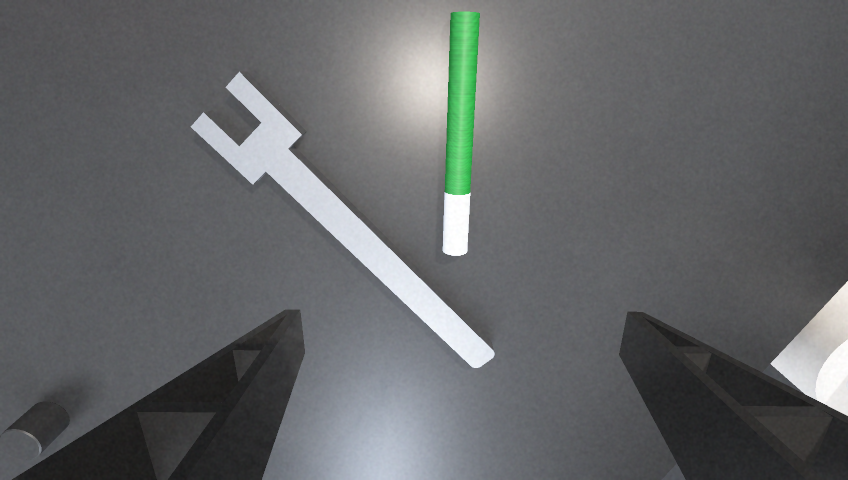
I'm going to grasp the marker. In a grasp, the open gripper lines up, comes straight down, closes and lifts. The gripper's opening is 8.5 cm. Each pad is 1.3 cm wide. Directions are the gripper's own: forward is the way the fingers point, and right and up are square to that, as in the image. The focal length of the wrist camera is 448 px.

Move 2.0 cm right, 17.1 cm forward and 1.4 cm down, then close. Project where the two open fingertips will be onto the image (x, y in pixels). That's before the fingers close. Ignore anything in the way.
(406, 200) and (541, 200)

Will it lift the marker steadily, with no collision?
Yes
